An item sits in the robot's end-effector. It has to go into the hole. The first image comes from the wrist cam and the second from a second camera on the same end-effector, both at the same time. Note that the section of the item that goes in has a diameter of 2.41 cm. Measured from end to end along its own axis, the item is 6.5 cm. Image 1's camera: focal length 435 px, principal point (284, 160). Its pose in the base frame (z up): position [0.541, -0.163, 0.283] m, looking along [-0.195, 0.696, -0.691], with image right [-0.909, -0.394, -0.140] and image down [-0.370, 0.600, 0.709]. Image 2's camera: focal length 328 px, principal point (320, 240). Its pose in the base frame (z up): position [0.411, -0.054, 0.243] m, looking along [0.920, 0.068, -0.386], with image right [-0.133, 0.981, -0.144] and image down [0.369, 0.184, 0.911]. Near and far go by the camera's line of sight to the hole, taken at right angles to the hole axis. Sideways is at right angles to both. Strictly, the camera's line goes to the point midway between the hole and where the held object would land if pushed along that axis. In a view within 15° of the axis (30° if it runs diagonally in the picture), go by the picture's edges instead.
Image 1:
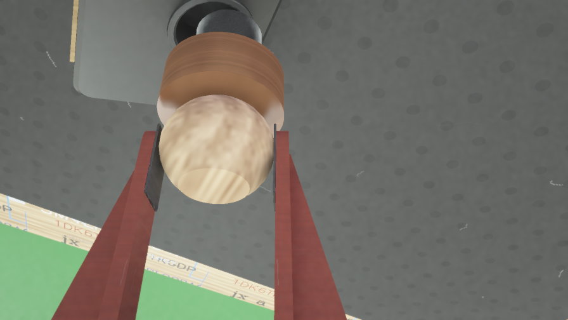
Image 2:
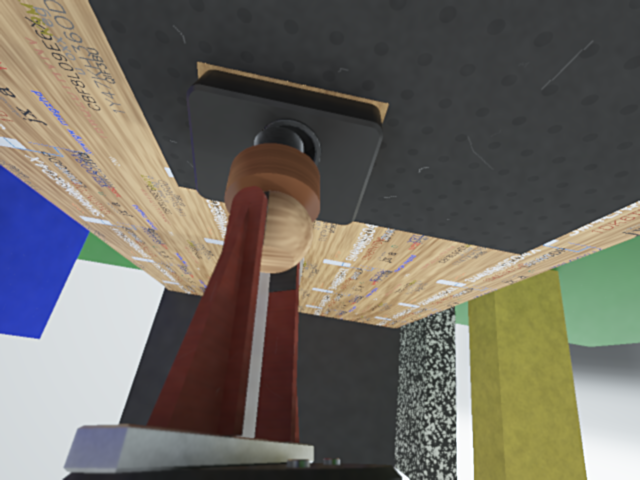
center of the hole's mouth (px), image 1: (212, 34)
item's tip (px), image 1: (229, 35)
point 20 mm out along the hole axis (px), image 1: (220, 71)
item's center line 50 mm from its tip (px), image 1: (218, 145)
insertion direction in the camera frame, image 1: [-0.23, -0.80, 0.56]
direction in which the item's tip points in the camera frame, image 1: [0.00, -0.83, 0.55]
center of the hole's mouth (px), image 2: (288, 151)
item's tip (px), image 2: (279, 146)
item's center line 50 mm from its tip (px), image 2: (270, 229)
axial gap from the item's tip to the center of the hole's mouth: 4.8 mm
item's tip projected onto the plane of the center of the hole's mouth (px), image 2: (280, 141)
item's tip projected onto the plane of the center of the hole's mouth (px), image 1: (227, 27)

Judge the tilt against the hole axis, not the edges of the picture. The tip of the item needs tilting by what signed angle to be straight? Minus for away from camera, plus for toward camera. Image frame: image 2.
-10°

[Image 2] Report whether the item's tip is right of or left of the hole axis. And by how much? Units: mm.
left, 5.4 mm

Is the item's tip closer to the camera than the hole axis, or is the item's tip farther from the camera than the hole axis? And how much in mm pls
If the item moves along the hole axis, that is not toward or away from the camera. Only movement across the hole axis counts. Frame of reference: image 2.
closer, 3.7 mm

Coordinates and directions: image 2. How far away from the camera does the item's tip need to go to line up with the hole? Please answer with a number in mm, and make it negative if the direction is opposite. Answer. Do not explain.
3.7

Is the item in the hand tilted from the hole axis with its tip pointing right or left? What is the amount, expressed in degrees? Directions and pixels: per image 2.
left, 8 degrees

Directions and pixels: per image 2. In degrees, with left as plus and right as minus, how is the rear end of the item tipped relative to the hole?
-8°

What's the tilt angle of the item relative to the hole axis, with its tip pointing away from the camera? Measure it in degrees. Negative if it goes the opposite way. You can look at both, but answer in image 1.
-1
